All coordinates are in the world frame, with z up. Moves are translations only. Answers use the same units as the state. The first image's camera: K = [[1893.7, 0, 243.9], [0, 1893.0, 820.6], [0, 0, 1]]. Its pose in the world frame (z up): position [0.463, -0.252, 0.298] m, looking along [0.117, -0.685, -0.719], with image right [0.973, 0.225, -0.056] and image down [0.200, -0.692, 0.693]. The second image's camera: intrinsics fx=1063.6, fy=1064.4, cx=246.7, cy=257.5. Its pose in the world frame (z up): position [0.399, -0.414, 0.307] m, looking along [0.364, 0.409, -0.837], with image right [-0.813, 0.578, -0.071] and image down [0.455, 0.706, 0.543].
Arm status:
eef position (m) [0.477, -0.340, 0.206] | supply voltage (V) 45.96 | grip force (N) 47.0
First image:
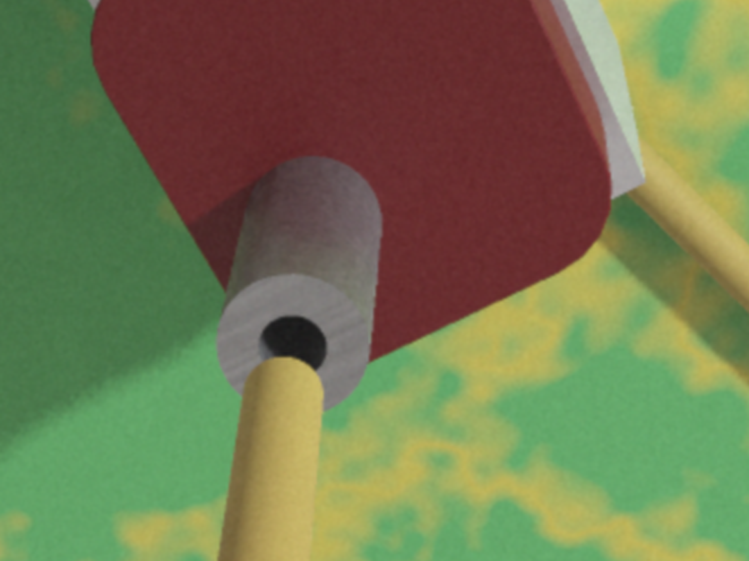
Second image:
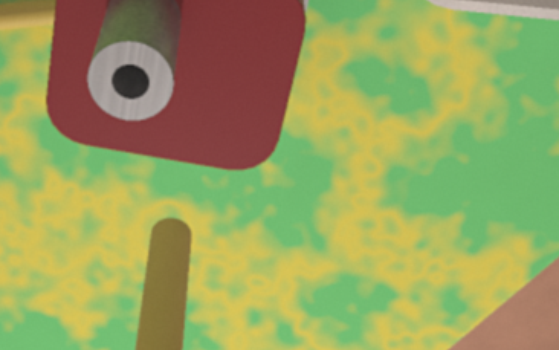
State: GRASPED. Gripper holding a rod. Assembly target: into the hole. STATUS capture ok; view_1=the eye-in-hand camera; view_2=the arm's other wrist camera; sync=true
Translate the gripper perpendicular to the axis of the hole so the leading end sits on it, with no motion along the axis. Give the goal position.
[0.479, -0.355, 0.207]

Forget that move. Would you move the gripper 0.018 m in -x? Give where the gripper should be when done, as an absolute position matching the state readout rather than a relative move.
[0.459, -0.340, 0.206]
